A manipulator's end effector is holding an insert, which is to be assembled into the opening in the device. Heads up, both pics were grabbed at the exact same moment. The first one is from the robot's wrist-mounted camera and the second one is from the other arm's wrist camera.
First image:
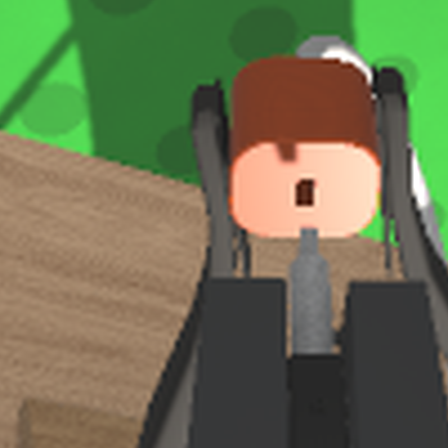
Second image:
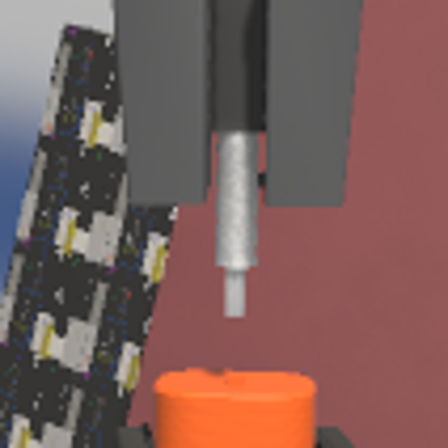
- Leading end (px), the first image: x=307, y=238
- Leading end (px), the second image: x=235, y=313
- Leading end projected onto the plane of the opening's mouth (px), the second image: x=234, y=382
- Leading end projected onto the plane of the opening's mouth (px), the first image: x=305, y=192
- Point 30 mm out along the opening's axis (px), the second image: x=238, y=113
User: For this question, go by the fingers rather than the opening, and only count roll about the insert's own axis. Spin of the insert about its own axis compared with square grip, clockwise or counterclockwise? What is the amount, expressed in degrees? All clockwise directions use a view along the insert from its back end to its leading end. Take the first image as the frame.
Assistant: Hard to tell from this view: probably between 10 degrees clockwise and 30 degrees counterclockwise. A closer look or another angle would help.
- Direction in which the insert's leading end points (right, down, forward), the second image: [0.00, 0.99, 0.12]
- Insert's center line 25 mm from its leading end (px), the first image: x=315, y=412
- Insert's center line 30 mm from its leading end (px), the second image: x=239, y=41
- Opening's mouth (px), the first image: x=305, y=192
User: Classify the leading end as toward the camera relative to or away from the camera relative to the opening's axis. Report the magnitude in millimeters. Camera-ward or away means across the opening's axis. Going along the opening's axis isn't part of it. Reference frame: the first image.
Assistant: 0 mm
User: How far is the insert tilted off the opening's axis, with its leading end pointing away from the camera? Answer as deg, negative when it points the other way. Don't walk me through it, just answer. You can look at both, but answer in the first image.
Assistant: 0
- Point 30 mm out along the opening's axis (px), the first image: x=314, y=390
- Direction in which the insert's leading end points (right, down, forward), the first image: [0.00, -0.77, 0.64]
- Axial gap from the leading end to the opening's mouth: 8 mm
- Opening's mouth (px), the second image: x=234, y=382
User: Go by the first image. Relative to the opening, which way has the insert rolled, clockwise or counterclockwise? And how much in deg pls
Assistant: Can't tell exactly from this view: probably between 18 degrees clockwise and 23 degrees counterclockwise. I'd look again from closer, or from another side.
